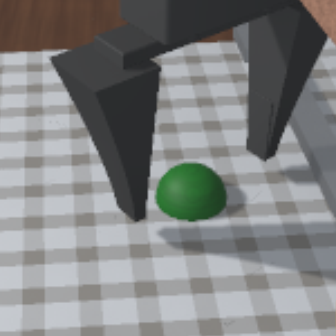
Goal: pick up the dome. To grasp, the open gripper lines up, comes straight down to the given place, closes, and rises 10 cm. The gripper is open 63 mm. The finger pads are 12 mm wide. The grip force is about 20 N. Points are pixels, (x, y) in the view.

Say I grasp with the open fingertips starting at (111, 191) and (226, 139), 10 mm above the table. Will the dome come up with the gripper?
No
